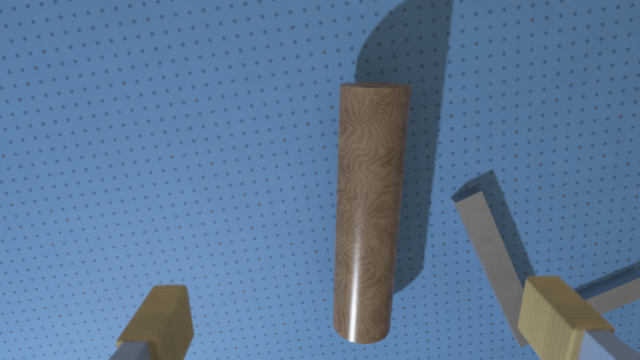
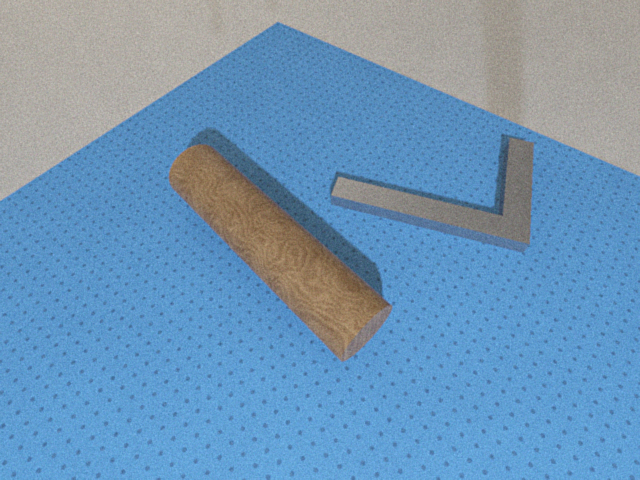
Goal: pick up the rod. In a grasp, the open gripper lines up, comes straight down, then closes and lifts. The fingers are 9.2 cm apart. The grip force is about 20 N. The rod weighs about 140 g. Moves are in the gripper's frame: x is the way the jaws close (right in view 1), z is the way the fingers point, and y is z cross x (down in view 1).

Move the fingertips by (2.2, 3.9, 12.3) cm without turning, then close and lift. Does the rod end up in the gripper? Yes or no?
No
